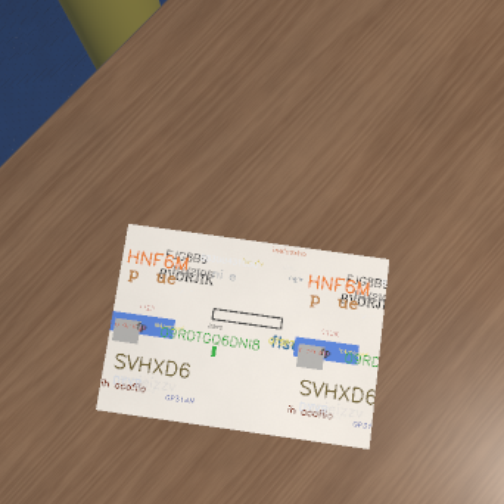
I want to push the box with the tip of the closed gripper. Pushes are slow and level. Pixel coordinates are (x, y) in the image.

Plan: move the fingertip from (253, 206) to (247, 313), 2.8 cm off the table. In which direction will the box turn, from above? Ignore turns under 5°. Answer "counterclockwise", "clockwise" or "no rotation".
no rotation
